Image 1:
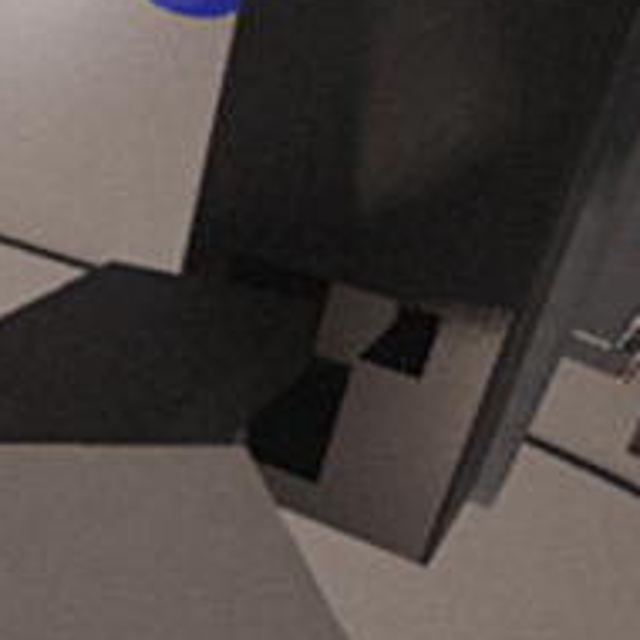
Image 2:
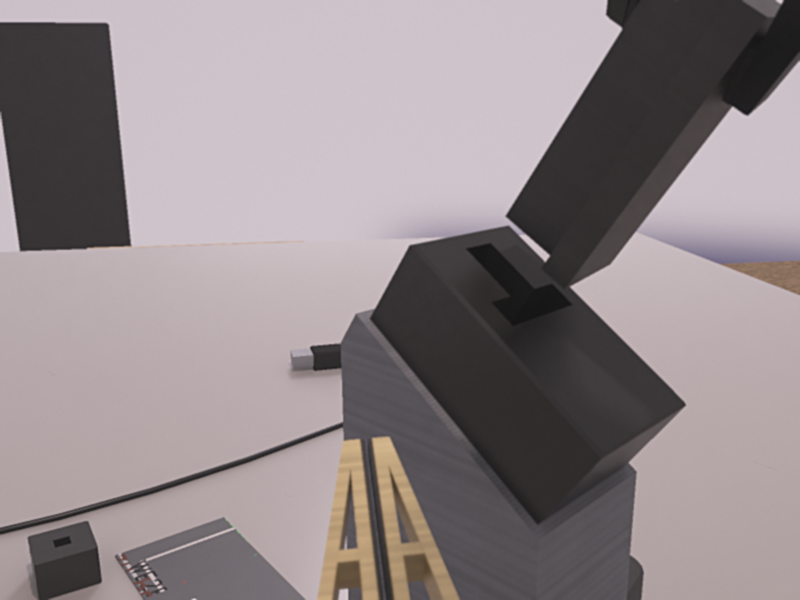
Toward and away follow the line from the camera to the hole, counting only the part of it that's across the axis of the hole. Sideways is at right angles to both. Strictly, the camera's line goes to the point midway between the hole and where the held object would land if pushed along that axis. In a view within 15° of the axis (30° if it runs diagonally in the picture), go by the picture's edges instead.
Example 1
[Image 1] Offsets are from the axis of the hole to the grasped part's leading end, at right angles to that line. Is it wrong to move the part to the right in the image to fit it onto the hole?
No
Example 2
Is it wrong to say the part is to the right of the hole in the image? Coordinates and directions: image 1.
Yes
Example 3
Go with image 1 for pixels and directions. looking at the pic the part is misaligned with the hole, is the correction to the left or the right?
to the right
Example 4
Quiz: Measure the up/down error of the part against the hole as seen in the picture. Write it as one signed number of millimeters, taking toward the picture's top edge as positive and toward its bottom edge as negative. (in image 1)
+1 mm
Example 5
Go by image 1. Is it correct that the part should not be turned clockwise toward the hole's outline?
No
